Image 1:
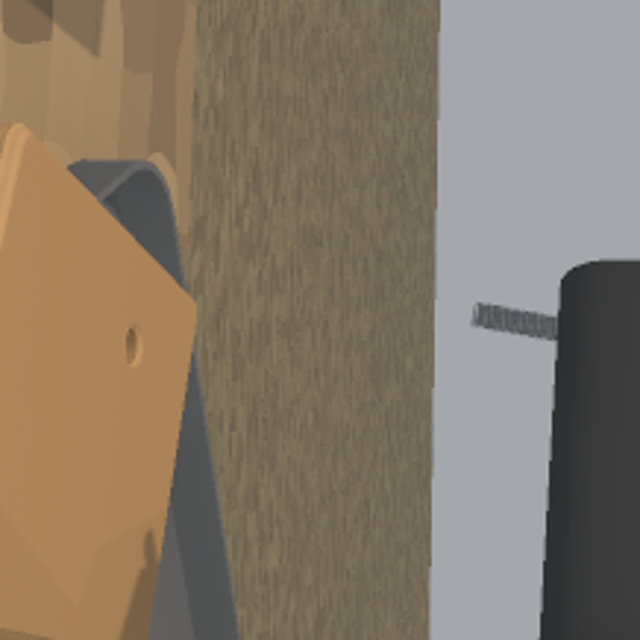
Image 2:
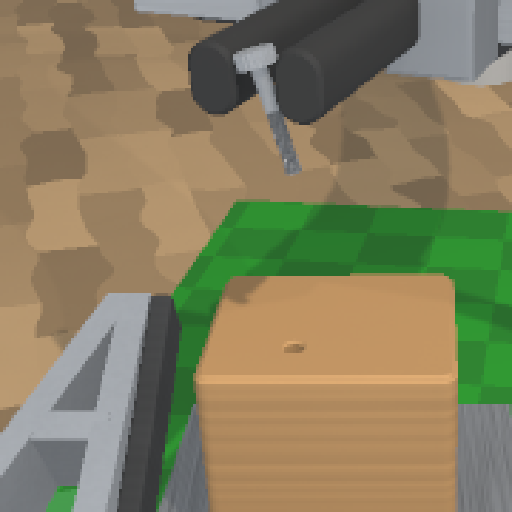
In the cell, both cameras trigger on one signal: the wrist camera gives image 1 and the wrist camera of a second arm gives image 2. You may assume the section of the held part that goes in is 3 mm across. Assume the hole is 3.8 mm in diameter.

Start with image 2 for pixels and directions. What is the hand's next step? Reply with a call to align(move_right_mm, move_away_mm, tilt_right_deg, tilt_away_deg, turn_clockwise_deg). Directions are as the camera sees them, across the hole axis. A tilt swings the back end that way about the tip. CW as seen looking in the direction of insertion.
align(-2.1, 3.0, 15, -8, 0)
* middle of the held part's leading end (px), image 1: (473, 314)
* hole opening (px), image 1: (134, 346)
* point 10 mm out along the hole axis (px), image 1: (228, 345)
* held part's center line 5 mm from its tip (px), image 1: (518, 322)
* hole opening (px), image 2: (293, 346)
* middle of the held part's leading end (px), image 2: (294, 172)
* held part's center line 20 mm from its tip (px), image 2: (257, 62)
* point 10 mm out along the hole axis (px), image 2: (290, 300)
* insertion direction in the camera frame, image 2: [0.01, 0.88, 0.47]
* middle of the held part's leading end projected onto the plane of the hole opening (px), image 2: (305, 353)
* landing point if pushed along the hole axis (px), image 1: (130, 315)
